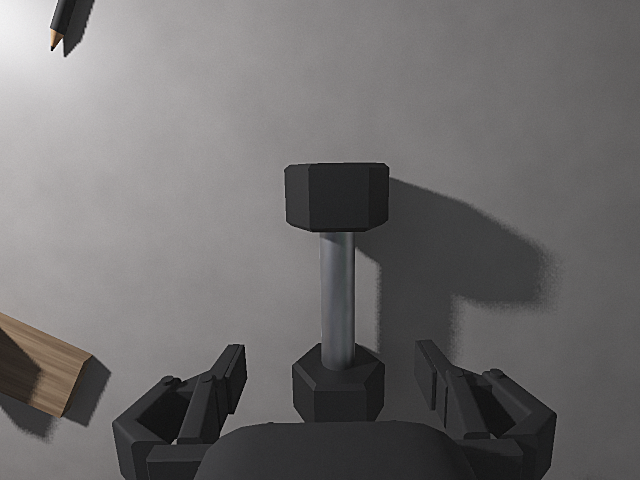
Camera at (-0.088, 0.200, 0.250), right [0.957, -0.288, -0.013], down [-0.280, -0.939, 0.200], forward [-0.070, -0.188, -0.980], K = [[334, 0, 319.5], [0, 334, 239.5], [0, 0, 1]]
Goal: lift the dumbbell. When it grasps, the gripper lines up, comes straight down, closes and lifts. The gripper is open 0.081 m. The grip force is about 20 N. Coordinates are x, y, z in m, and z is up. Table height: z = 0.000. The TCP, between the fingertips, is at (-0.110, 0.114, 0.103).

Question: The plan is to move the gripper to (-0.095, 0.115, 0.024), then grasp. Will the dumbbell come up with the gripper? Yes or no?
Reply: Yes

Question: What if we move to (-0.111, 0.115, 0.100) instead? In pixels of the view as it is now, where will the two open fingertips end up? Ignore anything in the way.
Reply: (245, 355) and (409, 351)

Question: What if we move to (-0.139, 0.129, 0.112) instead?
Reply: (172, 359) and (349, 355)

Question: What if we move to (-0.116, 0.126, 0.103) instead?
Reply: (227, 342) and (397, 338)

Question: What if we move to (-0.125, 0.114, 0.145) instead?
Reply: (182, 434) and (404, 430)
